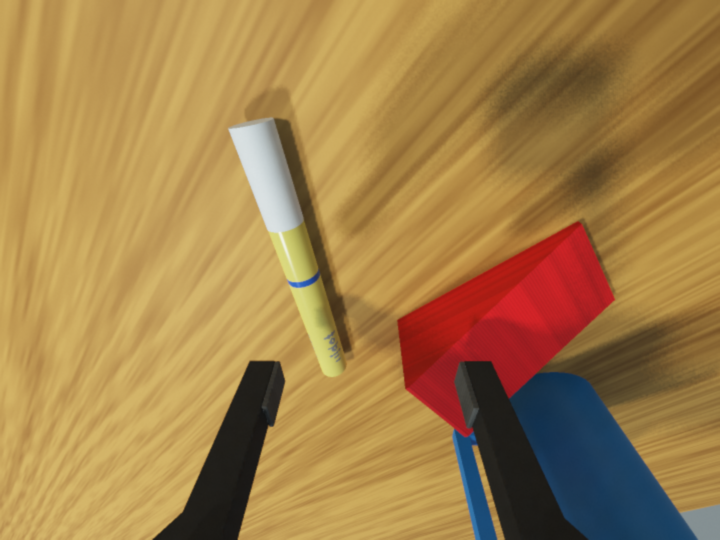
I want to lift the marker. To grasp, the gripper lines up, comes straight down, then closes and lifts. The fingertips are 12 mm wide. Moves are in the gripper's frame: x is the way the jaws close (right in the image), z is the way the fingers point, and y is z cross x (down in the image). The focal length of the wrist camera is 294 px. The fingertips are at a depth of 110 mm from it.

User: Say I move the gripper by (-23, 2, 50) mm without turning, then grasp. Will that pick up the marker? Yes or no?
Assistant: Yes
